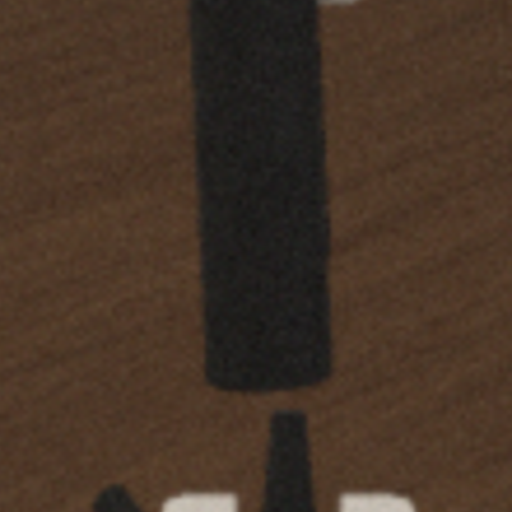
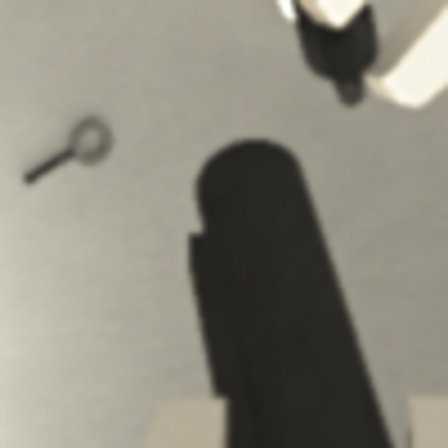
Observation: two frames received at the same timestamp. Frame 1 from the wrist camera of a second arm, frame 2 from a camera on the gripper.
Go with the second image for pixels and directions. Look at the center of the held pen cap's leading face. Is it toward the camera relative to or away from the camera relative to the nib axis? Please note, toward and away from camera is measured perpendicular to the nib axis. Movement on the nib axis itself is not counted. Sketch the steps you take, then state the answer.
The second image: leading end at x=249, y=184, nib at x=351, y=95
The first image: leading end at x=269, y=377, nib at x=288, y=412
Let g be the gap along the axis, d the offset away from the second image's camera, and s the offset to the right in the second image
s ≈ -14.5 mm
In the second image it looks 7.9 mm out along the axis: 0.55 g + 0.83 d + 0.06 s = 7.9
In the first image it looks 3.5 mm out along the axis: 0.99 g + 0.07 d - 0.14 s = 3.5
Solving: g = 0.8 mm, d = 10.1 mm
Answer: Away
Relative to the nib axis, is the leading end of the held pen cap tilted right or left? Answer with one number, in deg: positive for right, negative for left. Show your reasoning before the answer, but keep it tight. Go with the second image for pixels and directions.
Leading end at x=249, y=184
30 mm back along its center line: x=293, y=348
If it were straight, that would be at x=267, y=351
The difference has a component of 26.3 px right
At about 9.26 px/mm, that's 26.3 / 9.26 = 2.8 mm
Its tail end leans asin(2.8 / 30) = 5° that way, so its leading end points left
Answer: -5
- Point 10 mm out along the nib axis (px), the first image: x=288, y=307
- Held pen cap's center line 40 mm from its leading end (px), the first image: x=251, y=9
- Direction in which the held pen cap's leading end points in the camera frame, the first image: [0.05, 1.00, -0.08]
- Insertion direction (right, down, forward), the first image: [0.00, 0.99, -0.16]
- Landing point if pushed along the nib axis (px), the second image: x=248, y=180
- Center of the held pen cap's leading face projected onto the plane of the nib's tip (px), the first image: x=269, y=385
